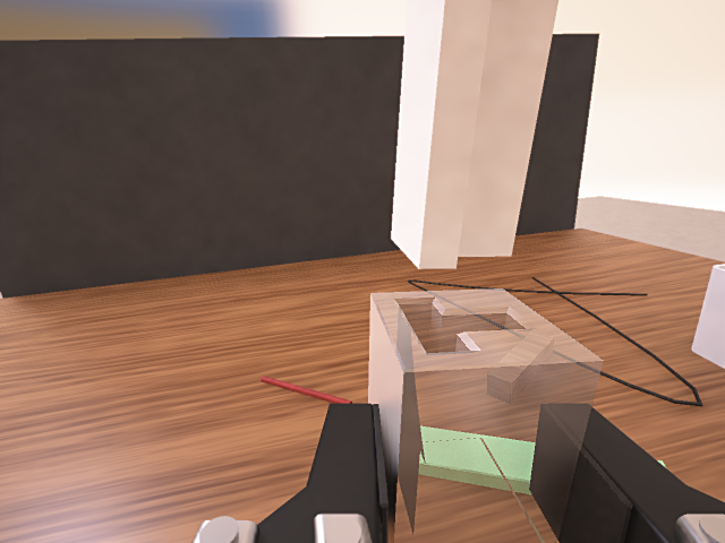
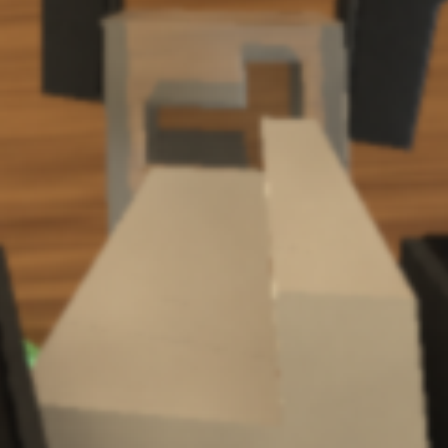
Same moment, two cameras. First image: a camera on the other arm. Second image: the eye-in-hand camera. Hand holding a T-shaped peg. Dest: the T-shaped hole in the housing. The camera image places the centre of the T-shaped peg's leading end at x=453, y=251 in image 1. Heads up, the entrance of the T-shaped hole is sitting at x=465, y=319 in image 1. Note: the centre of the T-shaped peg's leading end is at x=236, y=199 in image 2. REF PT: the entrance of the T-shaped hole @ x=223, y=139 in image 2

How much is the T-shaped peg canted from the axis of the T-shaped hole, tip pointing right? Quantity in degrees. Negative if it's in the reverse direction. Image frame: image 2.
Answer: 1.2
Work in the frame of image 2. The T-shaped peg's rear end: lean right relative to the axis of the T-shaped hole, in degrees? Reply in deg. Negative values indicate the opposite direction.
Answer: -1.2
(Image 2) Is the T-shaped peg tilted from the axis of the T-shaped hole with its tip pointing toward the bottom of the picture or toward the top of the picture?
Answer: down
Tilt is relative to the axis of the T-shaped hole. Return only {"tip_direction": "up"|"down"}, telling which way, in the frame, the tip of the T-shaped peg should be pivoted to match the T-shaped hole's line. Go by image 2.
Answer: {"tip_direction": "up"}
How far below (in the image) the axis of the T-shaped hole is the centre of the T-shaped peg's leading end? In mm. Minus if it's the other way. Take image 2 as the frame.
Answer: 6
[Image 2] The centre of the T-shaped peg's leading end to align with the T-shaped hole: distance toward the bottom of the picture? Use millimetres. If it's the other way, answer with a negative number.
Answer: -6
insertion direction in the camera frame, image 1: [-0.01, 0.95, 0.32]
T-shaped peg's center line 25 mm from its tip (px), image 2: x=233, y=233
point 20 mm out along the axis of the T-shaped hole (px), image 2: x=223, y=161
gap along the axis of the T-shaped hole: 12 mm
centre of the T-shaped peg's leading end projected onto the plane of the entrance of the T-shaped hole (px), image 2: x=235, y=183
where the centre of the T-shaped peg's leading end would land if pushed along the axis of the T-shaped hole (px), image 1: x=448, y=307
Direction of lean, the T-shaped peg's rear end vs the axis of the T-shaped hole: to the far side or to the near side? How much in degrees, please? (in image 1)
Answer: 1.1° to the near side
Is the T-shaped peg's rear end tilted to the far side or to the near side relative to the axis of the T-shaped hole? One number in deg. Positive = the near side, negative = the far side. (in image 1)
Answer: 1.1
